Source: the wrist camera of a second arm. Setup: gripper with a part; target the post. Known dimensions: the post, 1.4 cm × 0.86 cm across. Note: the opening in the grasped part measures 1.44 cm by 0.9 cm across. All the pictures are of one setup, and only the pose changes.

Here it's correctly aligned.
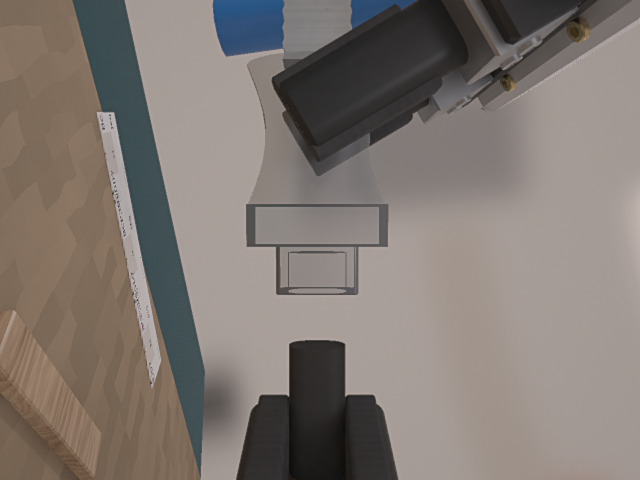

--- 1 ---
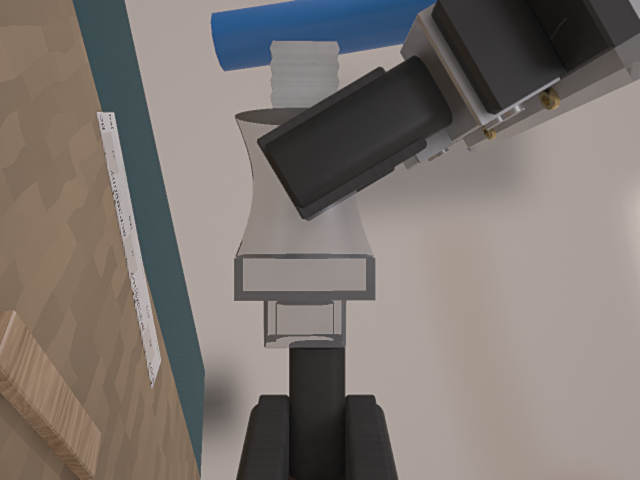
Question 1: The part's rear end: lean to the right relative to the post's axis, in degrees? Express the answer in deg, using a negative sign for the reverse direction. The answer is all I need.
0

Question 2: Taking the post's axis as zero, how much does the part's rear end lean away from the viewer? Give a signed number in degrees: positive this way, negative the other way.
0

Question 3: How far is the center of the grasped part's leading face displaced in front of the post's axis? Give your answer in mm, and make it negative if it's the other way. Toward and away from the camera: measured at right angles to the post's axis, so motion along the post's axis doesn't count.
-0.1

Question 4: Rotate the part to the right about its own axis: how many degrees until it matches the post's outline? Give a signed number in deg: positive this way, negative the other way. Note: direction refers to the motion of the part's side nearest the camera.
-2

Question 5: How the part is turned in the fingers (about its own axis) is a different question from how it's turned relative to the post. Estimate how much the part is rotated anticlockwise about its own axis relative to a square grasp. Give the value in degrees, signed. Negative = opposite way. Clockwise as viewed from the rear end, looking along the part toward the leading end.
+2
